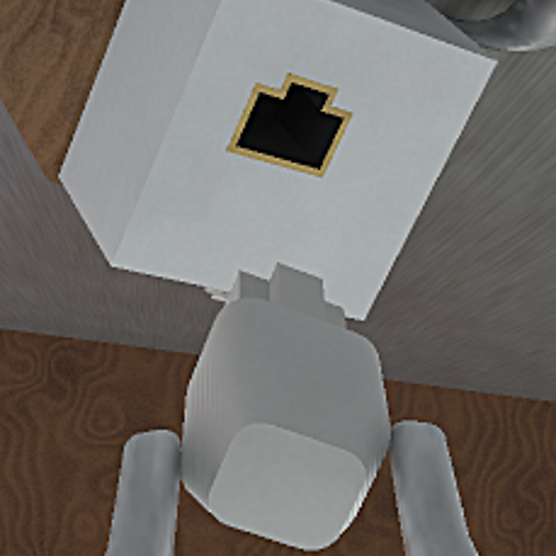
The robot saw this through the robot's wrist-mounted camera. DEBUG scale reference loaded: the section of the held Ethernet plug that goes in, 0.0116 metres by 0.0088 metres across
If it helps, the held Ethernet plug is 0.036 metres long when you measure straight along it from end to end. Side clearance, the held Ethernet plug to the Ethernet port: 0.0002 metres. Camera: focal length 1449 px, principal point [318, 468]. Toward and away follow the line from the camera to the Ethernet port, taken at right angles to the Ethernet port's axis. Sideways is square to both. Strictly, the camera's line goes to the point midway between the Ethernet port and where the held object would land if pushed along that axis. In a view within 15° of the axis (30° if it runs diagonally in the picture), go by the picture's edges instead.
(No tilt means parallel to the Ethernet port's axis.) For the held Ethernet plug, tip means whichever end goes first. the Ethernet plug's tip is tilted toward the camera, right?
no
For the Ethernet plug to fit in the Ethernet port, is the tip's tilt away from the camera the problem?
Yes
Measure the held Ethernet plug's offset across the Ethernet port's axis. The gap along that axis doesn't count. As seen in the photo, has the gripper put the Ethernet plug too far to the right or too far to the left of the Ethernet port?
It has put it too far to the left.
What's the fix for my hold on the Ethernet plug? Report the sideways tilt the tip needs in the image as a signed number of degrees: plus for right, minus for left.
-11°
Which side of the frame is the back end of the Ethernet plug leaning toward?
Left
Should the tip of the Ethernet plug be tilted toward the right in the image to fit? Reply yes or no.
no
